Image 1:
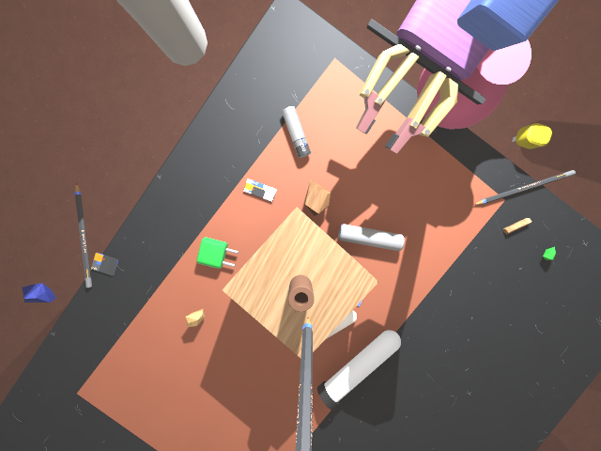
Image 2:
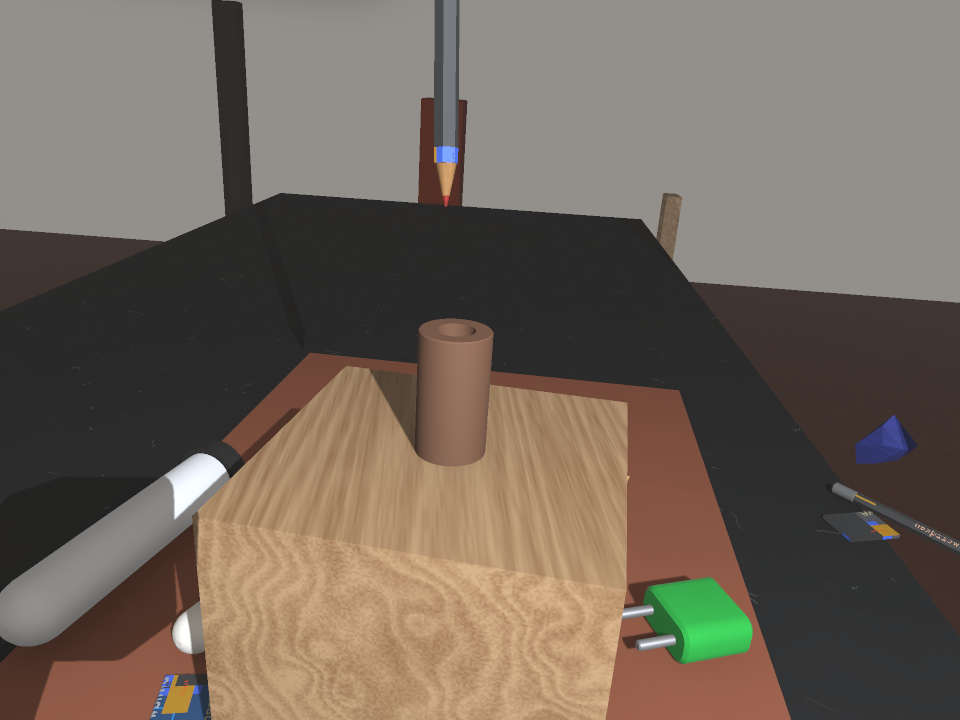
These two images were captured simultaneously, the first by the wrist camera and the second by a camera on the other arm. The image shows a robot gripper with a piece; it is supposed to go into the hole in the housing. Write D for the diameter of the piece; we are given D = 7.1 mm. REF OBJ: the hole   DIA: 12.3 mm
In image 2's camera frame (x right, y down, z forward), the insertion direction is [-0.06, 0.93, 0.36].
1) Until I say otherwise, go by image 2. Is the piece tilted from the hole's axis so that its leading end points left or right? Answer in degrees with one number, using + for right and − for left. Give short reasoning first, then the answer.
Leading end at [445, 206]
50 mm back along its center line: [447, 19]
If it were straight, that would be at [454, 13]
The difference has a component of 7.3 px left
At about 3.75 px/mm, that's 7.3 / 3.75 = 1.9 mm
Its back end leans asin(1.9 / 50) = 2° that way, so its leading end points right
=> 2

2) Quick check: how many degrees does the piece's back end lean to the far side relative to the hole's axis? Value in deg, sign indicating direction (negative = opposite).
11
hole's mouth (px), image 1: [301, 299]
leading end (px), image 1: [308, 317]
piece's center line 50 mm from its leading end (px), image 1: [306, 366]
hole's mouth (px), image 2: [456, 329]
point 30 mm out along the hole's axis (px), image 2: [461, 232]
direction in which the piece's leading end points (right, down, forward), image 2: [-0.02, 0.98, 0.18]
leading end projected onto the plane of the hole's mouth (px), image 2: [440, 330]
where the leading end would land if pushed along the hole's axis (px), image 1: [306, 300]
